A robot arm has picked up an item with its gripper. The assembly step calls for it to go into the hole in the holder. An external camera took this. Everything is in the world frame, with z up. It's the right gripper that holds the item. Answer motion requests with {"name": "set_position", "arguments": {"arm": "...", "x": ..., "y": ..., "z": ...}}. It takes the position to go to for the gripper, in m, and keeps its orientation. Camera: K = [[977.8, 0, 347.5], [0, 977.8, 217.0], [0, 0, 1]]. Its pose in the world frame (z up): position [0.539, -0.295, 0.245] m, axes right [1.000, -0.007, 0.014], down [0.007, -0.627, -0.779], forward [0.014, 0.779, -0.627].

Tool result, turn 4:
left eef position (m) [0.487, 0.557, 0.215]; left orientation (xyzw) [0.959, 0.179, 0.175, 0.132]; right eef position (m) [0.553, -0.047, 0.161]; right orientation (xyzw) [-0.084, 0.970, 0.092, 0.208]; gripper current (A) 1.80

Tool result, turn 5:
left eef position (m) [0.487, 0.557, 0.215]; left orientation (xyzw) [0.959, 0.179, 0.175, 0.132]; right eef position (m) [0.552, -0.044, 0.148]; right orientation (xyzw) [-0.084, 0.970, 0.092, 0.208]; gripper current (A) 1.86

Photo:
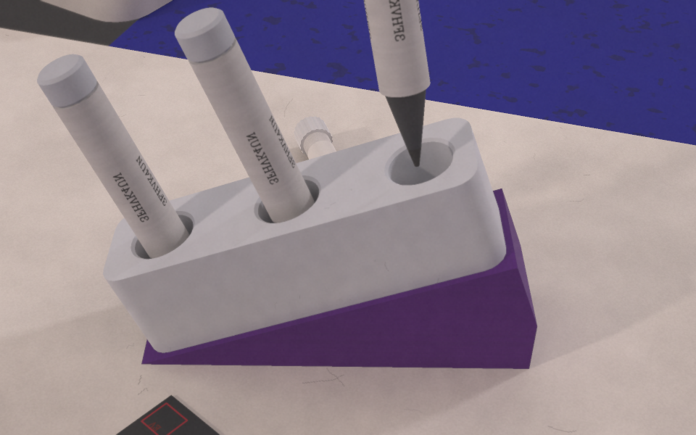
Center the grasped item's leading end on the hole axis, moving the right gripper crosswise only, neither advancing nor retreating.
{"name": "set_position", "arguments": {"arm": "right", "x": 0.552, "y": -0.038, "z": 0.148}}
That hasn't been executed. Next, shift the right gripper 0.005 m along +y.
{"name": "set_position", "arguments": {"arm": "right", "x": 0.552, "y": -0.039, "z": 0.148}}
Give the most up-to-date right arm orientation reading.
[-0.084, 0.970, 0.092, 0.208]
